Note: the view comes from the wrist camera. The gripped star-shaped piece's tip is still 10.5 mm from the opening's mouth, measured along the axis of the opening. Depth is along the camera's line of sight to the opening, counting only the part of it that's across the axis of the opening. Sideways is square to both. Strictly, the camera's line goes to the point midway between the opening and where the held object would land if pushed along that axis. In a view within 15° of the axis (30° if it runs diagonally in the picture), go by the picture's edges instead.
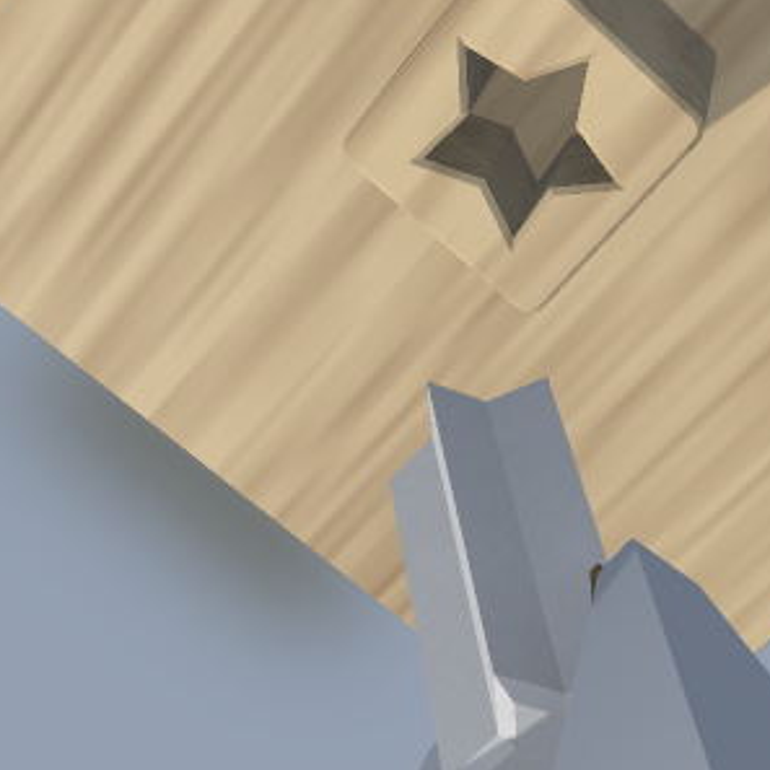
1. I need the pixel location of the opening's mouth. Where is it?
(519, 140)
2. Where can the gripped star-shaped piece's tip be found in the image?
(482, 442)
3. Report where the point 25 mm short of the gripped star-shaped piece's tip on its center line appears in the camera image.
(546, 687)
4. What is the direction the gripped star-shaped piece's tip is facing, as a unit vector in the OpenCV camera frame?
[-0.17, -0.63, 0.76]
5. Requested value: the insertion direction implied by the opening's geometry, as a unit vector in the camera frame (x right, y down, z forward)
[0.12, -0.53, 0.84]
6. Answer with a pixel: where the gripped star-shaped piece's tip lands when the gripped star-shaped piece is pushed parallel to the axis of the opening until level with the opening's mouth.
(506, 378)
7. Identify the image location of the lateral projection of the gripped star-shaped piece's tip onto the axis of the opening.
(495, 190)
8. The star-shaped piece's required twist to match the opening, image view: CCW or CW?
CW
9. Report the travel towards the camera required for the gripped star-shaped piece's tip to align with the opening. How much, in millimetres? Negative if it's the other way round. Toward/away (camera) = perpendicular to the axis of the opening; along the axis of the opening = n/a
16.0
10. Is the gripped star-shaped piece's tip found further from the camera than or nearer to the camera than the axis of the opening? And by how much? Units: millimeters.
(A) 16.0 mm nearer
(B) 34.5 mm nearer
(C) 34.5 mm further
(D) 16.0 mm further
D
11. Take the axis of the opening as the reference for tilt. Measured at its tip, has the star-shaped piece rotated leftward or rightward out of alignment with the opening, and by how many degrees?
Leftward, 18°
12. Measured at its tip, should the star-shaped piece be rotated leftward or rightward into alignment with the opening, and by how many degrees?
Rightward, 18°
